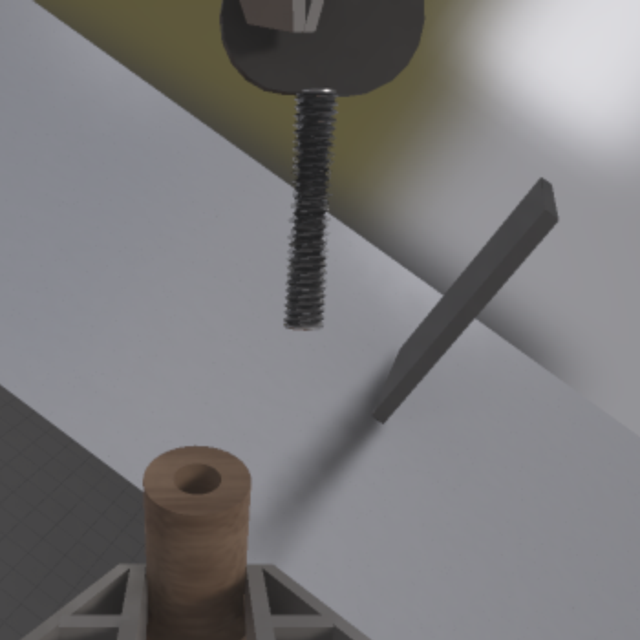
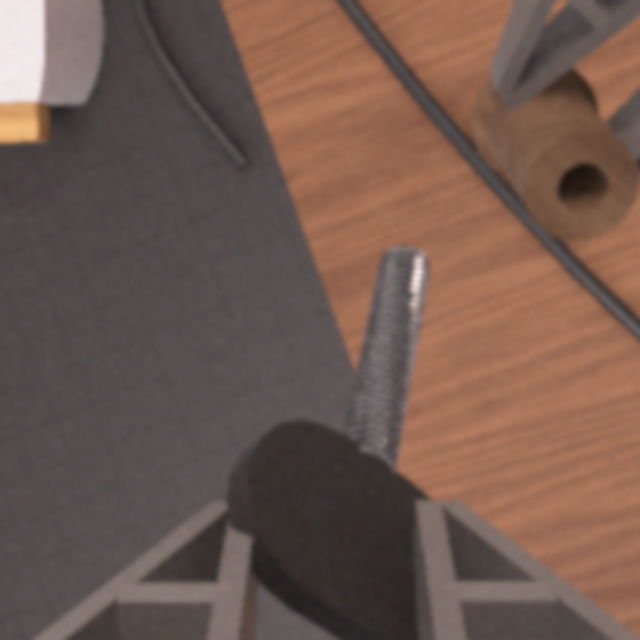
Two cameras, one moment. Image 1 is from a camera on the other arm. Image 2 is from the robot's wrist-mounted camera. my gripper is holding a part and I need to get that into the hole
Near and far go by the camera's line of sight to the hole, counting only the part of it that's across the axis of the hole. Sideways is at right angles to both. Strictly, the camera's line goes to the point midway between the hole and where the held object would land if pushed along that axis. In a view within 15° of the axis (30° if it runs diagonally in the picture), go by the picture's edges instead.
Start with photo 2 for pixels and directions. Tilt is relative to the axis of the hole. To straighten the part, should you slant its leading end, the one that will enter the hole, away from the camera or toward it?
away
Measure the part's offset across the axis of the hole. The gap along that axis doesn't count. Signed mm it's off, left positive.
19.1 mm
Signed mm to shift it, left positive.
-19.1 mm
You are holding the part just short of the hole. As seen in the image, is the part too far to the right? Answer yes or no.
No
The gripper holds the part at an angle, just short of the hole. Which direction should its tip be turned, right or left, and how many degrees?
Left, 20 degrees
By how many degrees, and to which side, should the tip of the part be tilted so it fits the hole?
20° to the left
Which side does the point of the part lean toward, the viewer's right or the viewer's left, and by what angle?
The viewer's right, 20°
